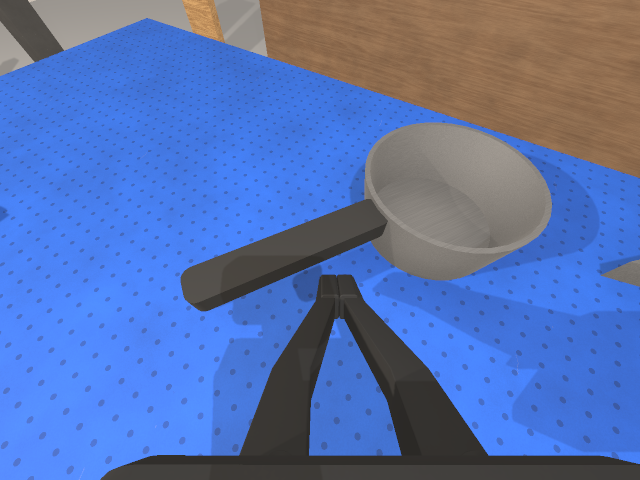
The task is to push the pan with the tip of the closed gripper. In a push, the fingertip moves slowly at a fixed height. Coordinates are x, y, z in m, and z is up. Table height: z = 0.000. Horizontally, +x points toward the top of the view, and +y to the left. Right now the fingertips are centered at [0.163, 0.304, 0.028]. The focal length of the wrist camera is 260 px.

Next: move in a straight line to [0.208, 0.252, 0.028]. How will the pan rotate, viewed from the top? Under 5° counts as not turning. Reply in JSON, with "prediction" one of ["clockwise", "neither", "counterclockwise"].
{"prediction": "neither"}

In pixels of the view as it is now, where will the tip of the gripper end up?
[408, 225]

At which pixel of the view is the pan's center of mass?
[425, 211]

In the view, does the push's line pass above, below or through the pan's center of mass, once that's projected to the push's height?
Through it

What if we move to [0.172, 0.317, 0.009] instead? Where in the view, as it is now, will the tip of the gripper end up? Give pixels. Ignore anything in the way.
[314, 282]

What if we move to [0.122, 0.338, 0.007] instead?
[278, 363]

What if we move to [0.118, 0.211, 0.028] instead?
[517, 366]

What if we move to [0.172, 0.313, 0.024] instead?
[320, 274]

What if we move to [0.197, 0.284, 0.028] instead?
[363, 238]

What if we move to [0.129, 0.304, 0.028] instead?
[338, 343]
